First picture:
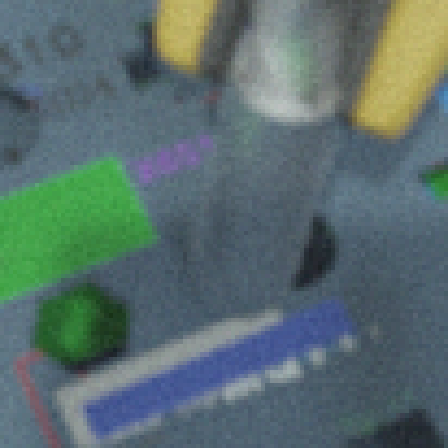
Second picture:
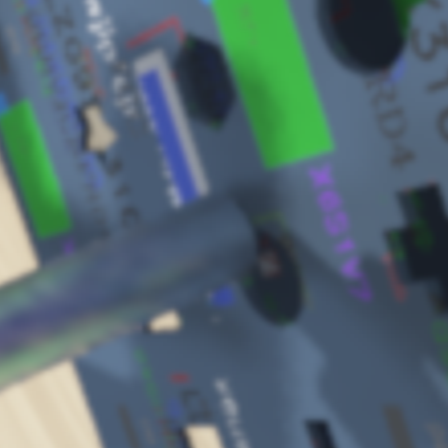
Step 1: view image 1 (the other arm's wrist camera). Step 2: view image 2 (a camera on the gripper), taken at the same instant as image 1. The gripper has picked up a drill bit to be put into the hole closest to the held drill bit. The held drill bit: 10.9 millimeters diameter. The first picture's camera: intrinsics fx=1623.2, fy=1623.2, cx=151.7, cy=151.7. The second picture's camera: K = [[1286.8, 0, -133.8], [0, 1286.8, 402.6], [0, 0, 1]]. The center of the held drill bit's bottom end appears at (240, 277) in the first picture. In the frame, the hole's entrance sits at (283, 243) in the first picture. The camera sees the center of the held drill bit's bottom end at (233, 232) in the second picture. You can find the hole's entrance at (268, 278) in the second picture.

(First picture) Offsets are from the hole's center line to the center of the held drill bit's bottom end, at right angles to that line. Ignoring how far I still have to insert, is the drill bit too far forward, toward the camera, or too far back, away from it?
It's too far forward.

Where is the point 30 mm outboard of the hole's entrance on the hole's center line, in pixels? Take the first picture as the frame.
(310, 89)

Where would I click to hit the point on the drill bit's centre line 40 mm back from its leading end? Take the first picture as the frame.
(292, 64)

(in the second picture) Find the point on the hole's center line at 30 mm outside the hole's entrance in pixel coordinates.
(45, 370)

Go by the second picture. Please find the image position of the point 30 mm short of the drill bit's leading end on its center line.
(12, 332)

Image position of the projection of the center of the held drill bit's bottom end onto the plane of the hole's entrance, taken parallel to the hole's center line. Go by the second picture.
(240, 229)

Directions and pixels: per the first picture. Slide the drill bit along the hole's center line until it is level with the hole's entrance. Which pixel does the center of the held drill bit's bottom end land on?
(239, 281)
